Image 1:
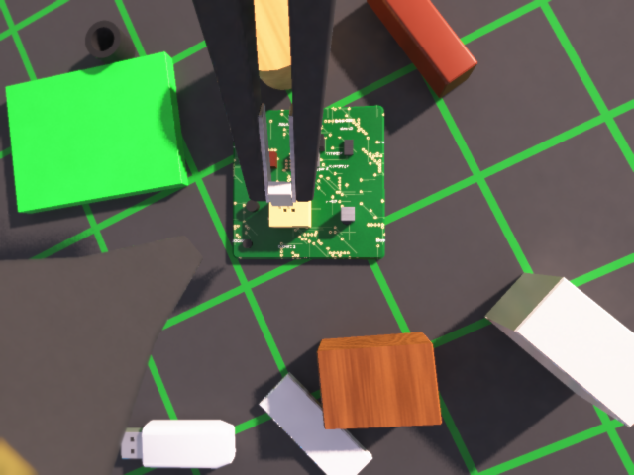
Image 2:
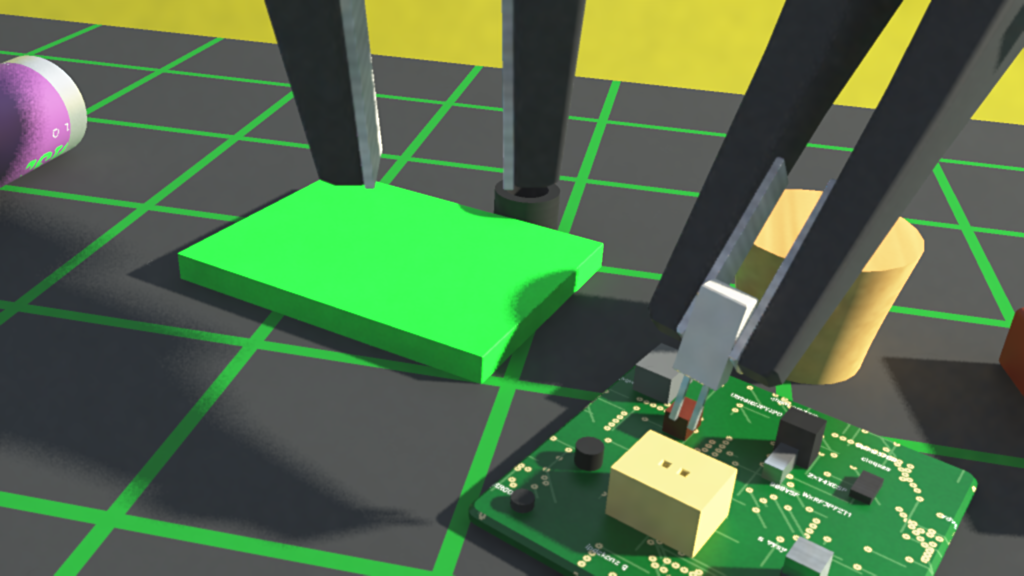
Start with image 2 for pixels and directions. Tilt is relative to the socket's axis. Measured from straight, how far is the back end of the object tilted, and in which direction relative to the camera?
6°, away from the camera
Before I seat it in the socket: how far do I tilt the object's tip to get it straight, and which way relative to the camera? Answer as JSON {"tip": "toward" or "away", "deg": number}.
{"tip": "away", "deg": 6}
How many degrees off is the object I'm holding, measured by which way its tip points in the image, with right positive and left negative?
-9°
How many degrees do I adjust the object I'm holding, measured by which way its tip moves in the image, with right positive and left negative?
9°
